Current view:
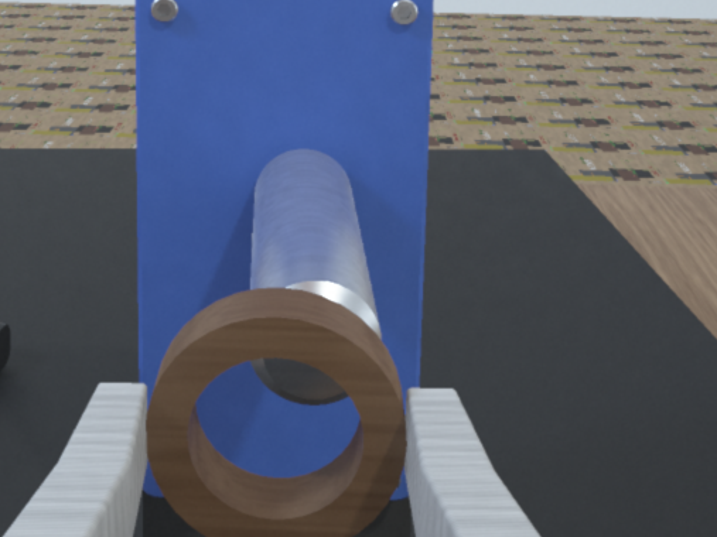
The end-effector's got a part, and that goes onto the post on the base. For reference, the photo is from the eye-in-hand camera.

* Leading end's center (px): [278, 402]
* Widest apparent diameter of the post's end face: 105 px
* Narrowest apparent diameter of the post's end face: 97 px
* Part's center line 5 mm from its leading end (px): [276, 423]
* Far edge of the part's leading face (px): [283, 513]
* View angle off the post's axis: 27.2 deg
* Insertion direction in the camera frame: [0.00, -0.18, 0.98]
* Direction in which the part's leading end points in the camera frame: [0.05, -0.18, 0.98]
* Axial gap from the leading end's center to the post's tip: 3.4 mm
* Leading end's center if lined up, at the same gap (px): [316, 363]
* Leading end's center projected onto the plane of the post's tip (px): [278, 388]
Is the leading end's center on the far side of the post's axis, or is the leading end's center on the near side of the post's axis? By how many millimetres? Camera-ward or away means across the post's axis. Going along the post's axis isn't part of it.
Far side, 5.2 mm
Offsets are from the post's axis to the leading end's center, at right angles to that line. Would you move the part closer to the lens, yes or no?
Yes
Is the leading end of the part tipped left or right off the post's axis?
Right
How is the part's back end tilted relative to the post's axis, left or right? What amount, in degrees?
Left, 2.8 deg
